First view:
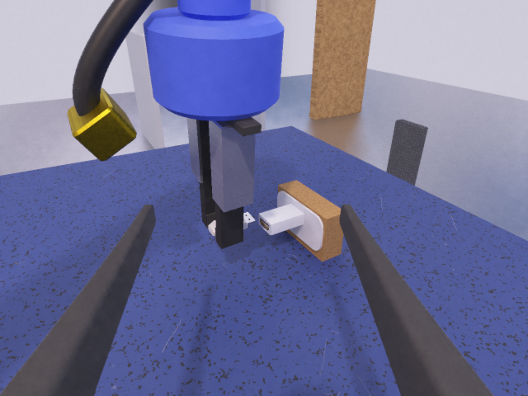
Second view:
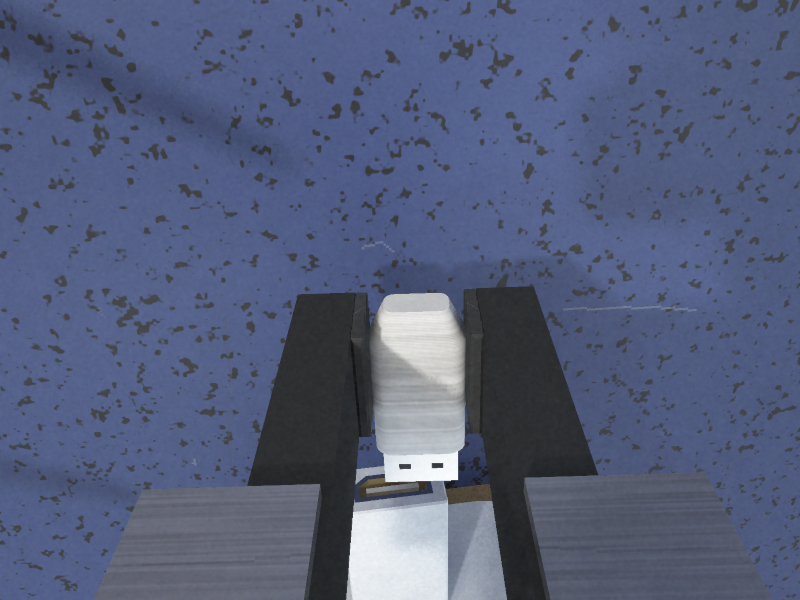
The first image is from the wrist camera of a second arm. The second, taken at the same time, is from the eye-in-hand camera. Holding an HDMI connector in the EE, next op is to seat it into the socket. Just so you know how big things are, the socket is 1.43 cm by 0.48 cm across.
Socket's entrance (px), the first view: (264, 224)
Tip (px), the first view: (251, 218)
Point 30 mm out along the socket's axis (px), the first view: (234, 234)
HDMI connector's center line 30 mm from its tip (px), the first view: (221, 227)
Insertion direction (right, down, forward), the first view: [0.86, -0.24, 0.45]
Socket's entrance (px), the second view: (392, 485)
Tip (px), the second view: (421, 473)
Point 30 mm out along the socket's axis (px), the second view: (385, 373)
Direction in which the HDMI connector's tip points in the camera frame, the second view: [0.03, 0.85, 0.52]
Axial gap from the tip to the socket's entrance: 10.0 mm
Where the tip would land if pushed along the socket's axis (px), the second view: (422, 508)
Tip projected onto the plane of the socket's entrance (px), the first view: (261, 215)
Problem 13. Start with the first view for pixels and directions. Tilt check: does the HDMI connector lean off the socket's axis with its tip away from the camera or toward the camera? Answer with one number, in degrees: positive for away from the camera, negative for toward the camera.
0
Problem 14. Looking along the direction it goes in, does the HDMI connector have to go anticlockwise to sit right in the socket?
Yes
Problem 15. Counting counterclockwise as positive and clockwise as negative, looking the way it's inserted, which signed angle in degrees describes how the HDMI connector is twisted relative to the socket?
-7°
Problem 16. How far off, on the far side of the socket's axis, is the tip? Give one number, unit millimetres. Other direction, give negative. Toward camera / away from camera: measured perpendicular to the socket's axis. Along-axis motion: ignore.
0.2
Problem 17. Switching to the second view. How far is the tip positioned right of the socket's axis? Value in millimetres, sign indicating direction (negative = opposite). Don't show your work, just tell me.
6.0
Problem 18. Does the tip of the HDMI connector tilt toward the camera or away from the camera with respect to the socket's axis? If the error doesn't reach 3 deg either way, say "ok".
ok
